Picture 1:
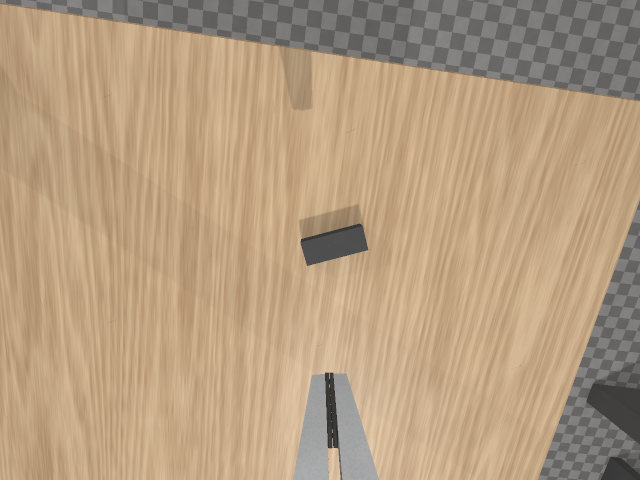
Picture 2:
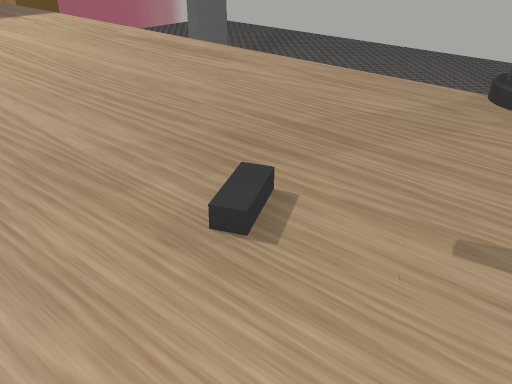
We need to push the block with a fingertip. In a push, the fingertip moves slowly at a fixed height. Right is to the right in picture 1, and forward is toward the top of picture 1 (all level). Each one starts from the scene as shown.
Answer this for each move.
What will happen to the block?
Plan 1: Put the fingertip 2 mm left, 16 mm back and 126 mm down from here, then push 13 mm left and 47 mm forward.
It slides, and turns clockwise by about 25° (seen from above).
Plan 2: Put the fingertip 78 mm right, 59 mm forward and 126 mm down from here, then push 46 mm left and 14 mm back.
It slides along with almost no turn.
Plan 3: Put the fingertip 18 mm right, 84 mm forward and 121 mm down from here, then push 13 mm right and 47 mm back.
It slides, and turns clockwise by about 35° (seen from above).
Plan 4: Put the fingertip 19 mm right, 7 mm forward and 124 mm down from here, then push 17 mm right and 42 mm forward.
It slides, and turns counterclockwise by about 35° (seen from above).
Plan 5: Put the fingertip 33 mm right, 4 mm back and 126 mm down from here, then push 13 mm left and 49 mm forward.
It slides, and turns counterclockwise by about 35° (seen from above).
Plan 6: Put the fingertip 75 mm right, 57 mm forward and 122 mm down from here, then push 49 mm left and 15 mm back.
It slides along with almost no turn.
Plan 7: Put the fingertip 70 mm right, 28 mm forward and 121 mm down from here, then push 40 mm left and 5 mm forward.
It slides along with almost no turn.
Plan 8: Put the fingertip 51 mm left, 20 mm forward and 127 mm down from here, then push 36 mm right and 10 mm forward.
It slides along with almost no turn.
